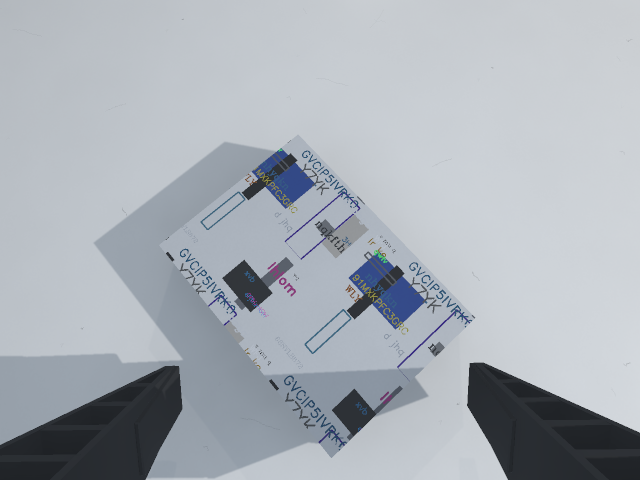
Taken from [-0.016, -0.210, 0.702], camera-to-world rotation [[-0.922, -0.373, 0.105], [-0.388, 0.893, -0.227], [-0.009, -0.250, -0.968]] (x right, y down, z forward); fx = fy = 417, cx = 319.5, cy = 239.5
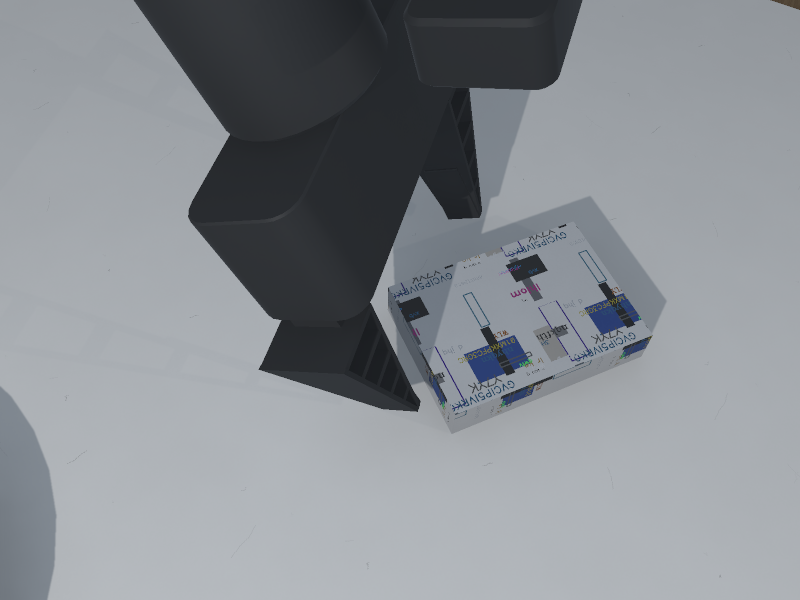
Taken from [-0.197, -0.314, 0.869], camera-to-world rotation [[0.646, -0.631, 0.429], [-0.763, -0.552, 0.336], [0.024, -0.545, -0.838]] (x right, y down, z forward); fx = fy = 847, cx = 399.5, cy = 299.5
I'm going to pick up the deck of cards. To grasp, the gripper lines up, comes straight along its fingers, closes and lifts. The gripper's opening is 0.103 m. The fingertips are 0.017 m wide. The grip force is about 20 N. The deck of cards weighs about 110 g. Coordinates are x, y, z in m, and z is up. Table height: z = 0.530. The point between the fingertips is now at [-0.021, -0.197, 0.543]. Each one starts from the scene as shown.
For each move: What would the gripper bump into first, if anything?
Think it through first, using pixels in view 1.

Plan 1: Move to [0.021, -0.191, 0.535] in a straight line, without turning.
Path of the gripper's tip: [324, 385] to [218, 356]
Height above the table: 0.013 m to 0.005 m
After 0.013 m, a finger hits the deck of cards at [432, 354].
Answer: The deck of cards

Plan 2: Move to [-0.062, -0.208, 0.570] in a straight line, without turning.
Path of the gripper's tip: [324, 385] to [468, 415]
Height above the table: 0.013 m to 0.040 m
Nothing is in the way.
Answer: Nothing

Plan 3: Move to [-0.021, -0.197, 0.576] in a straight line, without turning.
Path of the gripper's tip: [324, 385] to [324, 396]
Height above the table: 0.013 m to 0.046 m
Nothing is in the way.
Answer: Nothing
